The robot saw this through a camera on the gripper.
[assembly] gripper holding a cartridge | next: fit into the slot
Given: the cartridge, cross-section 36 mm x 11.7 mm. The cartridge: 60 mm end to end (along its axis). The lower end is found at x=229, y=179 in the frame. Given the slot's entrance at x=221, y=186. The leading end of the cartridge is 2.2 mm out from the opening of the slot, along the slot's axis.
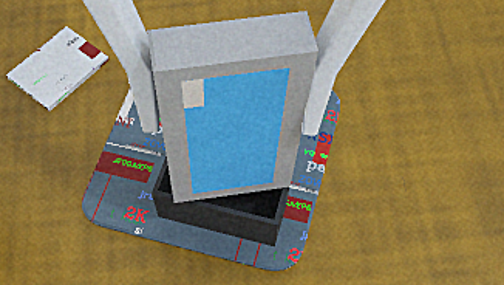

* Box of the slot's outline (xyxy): [157, 155, 284, 219]
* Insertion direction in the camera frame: [0.03, 0.39, 0.92]
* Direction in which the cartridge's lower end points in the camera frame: [0.00, 0.40, 0.92]
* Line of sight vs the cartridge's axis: 30.8 degrees
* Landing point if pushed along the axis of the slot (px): x=229, y=183
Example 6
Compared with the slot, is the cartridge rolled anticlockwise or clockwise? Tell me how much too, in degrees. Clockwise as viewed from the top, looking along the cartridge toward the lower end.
25.5 degrees anticlockwise
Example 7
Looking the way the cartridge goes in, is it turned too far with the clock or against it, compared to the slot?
Against it
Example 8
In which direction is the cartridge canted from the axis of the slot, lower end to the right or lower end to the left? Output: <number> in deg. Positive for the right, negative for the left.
-1.4
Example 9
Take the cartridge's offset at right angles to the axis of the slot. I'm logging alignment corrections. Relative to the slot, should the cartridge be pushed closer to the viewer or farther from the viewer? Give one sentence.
It should be pushed closer to the viewer.
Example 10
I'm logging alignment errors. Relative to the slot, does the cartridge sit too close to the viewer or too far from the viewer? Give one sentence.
It sits too far from the viewer.
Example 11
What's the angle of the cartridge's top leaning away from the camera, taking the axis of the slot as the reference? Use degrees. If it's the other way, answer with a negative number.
+0.5
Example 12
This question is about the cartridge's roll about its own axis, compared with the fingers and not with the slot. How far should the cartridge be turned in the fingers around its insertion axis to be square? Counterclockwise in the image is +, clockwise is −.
-10.2°
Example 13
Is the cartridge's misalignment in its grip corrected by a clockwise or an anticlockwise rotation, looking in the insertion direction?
Clockwise
